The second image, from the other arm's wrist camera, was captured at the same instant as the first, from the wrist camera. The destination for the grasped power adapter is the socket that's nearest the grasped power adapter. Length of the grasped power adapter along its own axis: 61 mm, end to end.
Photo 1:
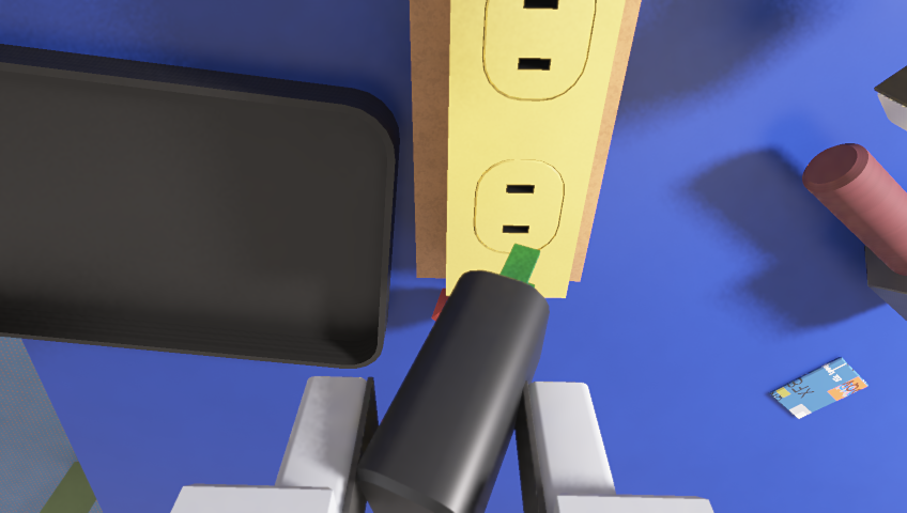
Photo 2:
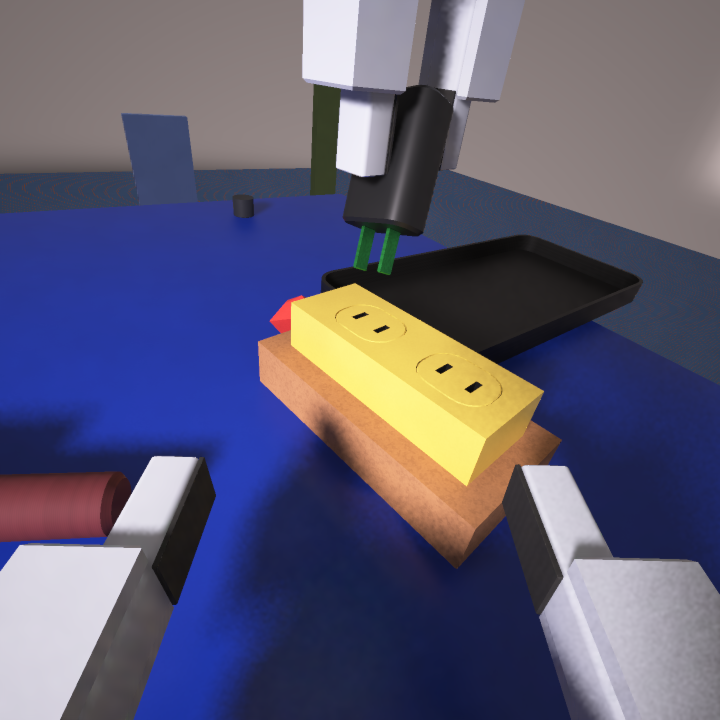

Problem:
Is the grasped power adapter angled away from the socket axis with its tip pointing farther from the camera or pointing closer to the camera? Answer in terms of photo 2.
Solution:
closer
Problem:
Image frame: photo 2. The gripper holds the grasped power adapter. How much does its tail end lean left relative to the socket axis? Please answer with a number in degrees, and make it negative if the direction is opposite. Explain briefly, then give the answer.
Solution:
Tip at (371, 271)
50 mm back along its center line: (402, 135)
If it were straight, that would be at (390, 122)
The difference has a component of 14.0 px right
At about 2.95 px/mm, that's 14.0 / 2.95 = 4.7 mm
Its tail end leans asin(4.7 / 50) = 5° that way, so its tip points left
=> -5
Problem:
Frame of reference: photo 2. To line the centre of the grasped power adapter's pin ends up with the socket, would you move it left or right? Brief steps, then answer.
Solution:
Tip at (371, 271), socket at (370, 322)
Gap along the axis ≈ 21.1 mm
Pushed straight in, it lands at (365, 318)
Its miss has a component of 5.9 px left
Scale that way ≈ 2.42 px/mm
Offset = 5.9 / 2.42 = 2.4 mm
=> right
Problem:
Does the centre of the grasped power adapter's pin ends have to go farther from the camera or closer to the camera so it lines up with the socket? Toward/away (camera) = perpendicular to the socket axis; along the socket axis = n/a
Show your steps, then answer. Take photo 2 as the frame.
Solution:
Photo 2: tip at (371, 271), socket at (370, 322)
Photo 1: tip at (525, 265), socket at (517, 209)
Let g be the gap along the axis, d the offset away from photo 2's camera, and s the offset to the right in photo 2
s ≈ -2.4 mm
In photo 2 it looks 19.3 mm out along the axis: 0.87 g + 0.5 d = 19.3
In photo 1 it looks -0.7 mm across the axis (right is positive): -0.88 d - 0.47 s = -0.7
Solving: g = 21.0 mm, d = 2.1 mm
=> closer
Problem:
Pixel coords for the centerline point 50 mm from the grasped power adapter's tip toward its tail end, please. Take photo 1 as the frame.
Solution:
(439, 459)
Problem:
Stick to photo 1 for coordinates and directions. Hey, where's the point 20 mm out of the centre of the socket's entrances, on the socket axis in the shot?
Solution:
(526, 251)
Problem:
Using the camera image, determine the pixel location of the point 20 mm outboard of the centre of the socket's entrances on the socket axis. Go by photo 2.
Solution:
(377, 277)
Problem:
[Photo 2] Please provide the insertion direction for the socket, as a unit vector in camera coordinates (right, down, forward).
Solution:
[-0.10, 0.81, 0.58]
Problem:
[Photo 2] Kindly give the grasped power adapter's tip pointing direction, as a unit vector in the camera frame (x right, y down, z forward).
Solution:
[-0.22, 0.96, 0.16]
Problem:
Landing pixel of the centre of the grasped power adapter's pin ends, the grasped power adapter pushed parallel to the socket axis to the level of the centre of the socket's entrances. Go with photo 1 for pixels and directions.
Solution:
(517, 219)
